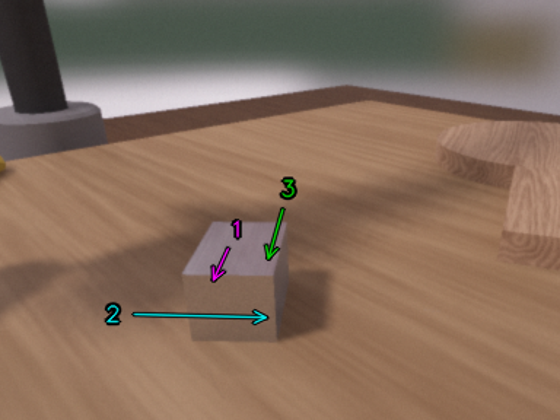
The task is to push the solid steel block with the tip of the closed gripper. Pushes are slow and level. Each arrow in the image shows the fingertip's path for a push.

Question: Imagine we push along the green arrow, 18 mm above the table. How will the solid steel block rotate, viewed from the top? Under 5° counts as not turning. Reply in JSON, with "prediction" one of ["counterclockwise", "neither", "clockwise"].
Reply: {"prediction": "clockwise"}
